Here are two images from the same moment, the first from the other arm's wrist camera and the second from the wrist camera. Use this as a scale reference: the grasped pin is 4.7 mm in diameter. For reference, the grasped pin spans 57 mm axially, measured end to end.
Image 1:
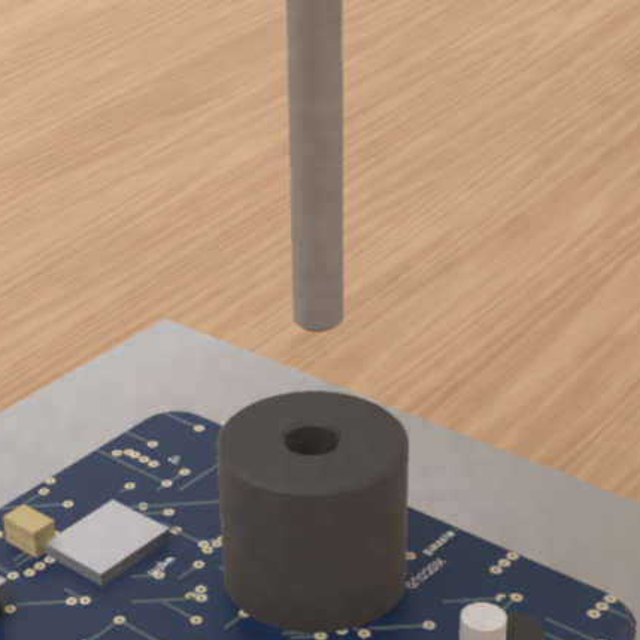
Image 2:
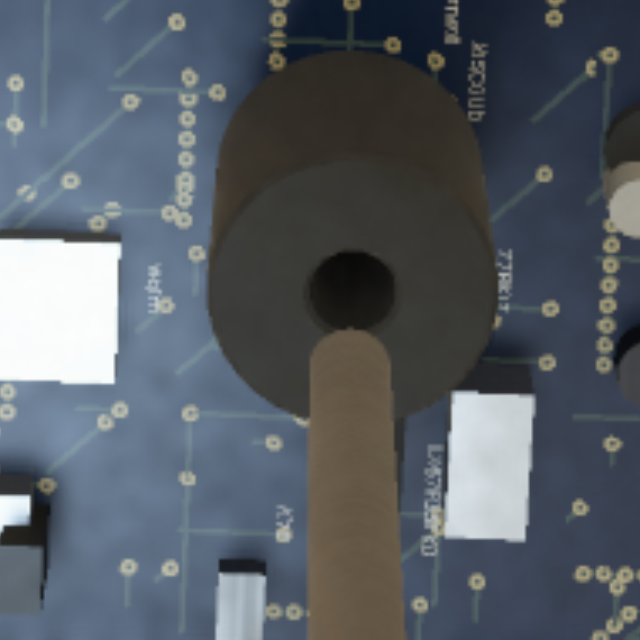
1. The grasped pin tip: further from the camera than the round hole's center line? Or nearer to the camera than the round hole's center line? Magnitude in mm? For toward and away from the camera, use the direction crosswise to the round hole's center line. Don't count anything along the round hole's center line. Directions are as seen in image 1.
further, 1.7 mm
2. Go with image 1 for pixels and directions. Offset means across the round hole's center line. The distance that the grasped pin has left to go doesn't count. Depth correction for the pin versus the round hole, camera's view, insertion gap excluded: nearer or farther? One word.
nearer
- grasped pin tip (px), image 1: (318, 322)
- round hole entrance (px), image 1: (311, 437)
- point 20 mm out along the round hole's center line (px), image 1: (308, 251)
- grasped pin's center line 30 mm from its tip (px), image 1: (314, 9)
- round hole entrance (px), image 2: (352, 294)
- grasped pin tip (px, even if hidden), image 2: (349, 362)
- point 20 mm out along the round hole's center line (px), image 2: (358, 469)
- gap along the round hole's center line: 11.8 mm
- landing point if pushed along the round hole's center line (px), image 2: (347, 266)
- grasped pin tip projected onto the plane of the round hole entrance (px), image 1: (319, 428)
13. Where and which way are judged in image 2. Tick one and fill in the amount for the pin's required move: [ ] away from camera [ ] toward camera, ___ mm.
Away from camera, 1.8 mm
